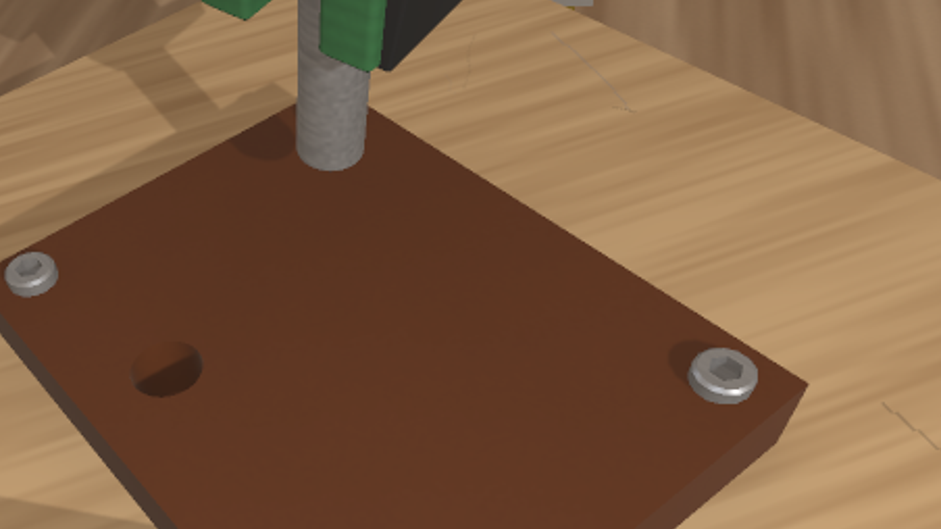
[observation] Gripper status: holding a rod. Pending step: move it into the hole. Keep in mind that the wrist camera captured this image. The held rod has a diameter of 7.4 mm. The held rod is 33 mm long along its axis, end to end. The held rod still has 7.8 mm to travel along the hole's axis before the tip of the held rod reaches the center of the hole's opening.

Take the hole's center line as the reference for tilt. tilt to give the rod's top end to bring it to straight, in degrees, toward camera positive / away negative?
-5.4°

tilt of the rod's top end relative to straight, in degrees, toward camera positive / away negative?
+5.4°

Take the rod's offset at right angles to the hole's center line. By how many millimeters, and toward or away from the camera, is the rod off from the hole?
20.5 mm away from the camera.

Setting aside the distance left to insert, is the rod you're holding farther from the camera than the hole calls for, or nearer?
Farther

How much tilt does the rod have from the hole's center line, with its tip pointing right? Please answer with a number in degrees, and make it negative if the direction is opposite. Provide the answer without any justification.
-4.9

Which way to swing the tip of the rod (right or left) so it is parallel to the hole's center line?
Right
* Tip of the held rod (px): (330, 152)
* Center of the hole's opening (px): (166, 368)
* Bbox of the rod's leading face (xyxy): [302, 133, 357, 171]
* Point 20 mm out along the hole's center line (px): (119, 216)
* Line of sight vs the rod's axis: 49.6°
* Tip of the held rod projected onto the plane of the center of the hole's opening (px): (334, 208)
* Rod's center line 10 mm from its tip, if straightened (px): (323, 69)
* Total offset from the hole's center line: 0.0294 m
